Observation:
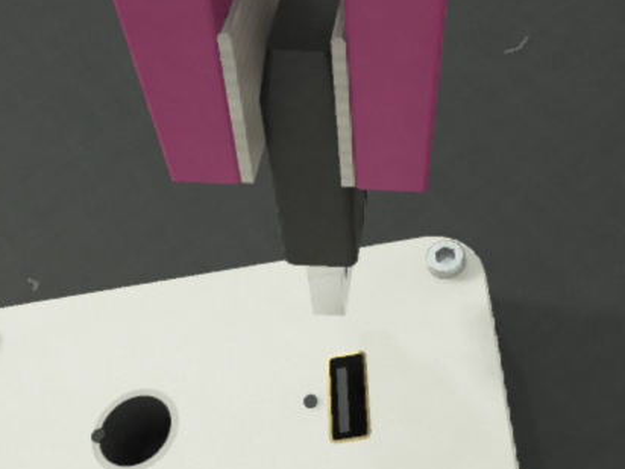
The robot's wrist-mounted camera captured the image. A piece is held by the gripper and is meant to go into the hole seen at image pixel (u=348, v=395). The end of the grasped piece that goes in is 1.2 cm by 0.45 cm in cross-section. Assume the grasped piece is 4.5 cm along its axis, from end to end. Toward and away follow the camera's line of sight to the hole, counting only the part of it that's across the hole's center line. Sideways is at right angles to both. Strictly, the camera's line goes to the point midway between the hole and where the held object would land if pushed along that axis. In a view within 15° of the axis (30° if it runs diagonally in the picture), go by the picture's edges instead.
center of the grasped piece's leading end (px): [334, 280]
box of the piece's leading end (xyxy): [312, 246, 355, 317]
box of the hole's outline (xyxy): [328, 352, 368, 441]
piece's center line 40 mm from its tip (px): [309, 52]
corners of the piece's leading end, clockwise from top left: [324, 246], [355, 247], [345, 317], [312, 315]
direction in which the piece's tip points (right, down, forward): [0.00, 0.72, 0.69]
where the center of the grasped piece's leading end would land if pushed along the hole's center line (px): [351, 322]

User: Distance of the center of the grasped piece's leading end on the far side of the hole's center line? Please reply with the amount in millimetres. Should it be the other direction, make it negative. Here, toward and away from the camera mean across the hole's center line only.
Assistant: 10

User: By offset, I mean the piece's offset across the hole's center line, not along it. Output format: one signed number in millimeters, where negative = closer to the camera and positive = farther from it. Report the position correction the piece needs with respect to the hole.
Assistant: -10

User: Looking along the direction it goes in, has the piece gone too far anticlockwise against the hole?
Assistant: No

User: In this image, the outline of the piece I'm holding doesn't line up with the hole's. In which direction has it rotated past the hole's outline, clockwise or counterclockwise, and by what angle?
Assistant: Clockwise, 9°.

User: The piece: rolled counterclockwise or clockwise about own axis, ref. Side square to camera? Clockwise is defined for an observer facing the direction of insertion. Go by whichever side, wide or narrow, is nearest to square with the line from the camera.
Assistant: clockwise

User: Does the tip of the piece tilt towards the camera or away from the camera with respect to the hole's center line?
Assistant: towards

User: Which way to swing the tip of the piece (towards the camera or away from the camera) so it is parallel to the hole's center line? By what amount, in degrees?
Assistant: away, 3°

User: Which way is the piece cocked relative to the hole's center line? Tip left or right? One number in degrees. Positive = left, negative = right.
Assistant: 10

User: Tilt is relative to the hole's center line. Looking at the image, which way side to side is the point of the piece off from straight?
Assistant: Left
